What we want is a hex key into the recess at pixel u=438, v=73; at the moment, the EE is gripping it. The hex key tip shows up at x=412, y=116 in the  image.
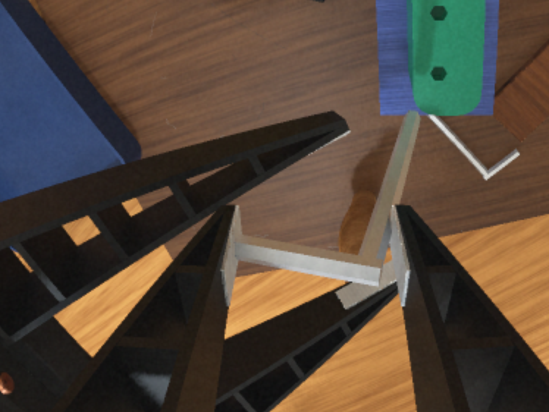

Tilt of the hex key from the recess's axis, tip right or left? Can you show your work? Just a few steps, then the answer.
Tip at x=412, y=116
50 mm back along its center line: x=384, y=213
If it were straight, that would be at x=428, y=217
The difference has a component of 41.7 px left
At about 5.08 px/mm, that's 41.7 / 5.08 = 8.2 mm
Its back end leans asin(8.2 / 50) = 9° that way, so its tip points right
Answer: Right
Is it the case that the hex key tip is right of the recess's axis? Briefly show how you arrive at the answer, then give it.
Tip at x=412, y=116, recess at x=438, y=73
Gap along the axis ≈ 14.8 mm
Pushed straight in, it lands at x=409, y=98
Its miss has a component of 34.9 px left
Scale that way ≈ 3.25 px/mm
Offset = 34.9 / 3.25 = 10.7 mm
Answer: No
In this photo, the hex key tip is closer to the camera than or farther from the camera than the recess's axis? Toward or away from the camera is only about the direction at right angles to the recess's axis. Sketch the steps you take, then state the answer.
Tip at x=412, y=116, recess at x=438, y=73
Gap along the axis ≈ 14.8 mm
Pushed straight in, it lands at x=409, y=98
Its miss has a component of 17.0 px farther from the camera
Scale that way ≈ 3.07 px/mm
Offset = 17.0 / 3.07 = 5.5 mm
Answer: Farther
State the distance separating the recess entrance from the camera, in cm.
15.4 cm
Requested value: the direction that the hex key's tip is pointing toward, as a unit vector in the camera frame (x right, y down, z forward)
[0.28, -0.55, 0.79]
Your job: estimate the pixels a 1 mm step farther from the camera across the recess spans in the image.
3.1
